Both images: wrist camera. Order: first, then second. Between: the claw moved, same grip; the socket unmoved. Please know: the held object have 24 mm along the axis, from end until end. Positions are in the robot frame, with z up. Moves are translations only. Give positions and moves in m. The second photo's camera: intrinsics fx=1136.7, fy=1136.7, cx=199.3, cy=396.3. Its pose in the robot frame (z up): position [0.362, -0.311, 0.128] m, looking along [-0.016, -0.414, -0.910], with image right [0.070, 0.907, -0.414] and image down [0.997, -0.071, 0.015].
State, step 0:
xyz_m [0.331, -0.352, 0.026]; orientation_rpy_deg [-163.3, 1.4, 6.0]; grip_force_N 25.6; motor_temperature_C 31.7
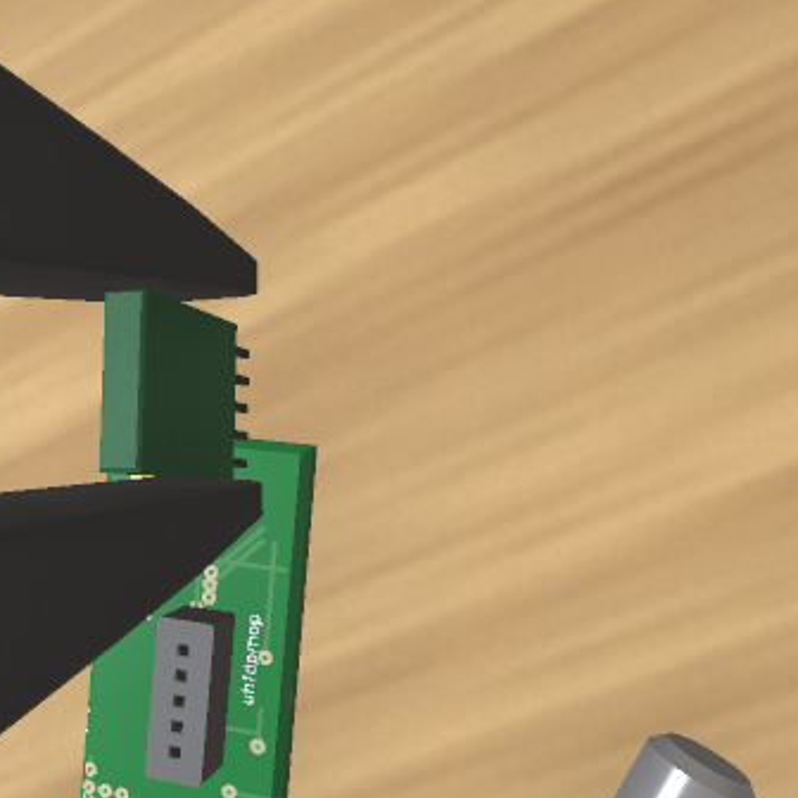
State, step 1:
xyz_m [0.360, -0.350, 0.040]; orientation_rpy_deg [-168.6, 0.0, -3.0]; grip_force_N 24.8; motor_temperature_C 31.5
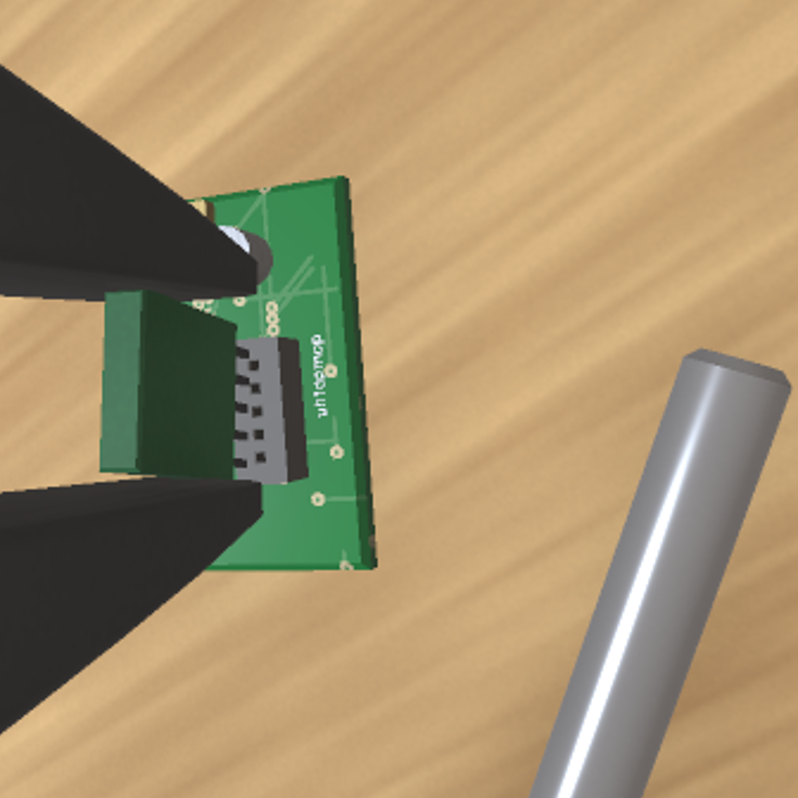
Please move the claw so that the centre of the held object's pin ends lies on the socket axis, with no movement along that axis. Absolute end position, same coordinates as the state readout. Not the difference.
[0.360, -0.356, 0.040]
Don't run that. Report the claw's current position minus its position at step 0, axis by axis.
[0.029, 0.002, 0.014]
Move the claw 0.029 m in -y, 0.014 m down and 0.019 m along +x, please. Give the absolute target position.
[0.379, -0.379, 0.026]
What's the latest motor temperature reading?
31.5 C
